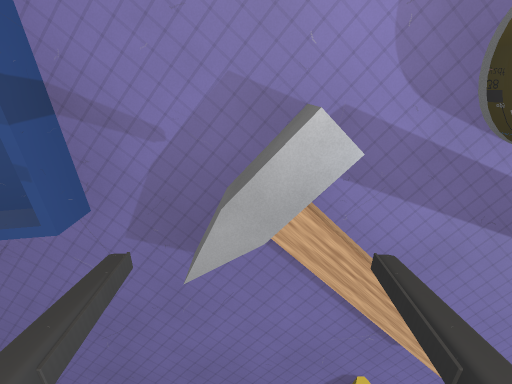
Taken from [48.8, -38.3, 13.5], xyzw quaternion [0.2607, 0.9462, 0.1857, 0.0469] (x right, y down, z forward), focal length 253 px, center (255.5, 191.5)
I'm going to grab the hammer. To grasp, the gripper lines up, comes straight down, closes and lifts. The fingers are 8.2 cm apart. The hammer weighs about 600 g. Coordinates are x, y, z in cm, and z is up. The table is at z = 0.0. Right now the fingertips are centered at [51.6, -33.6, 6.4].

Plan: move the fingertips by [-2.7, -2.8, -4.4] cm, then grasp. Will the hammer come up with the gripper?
No
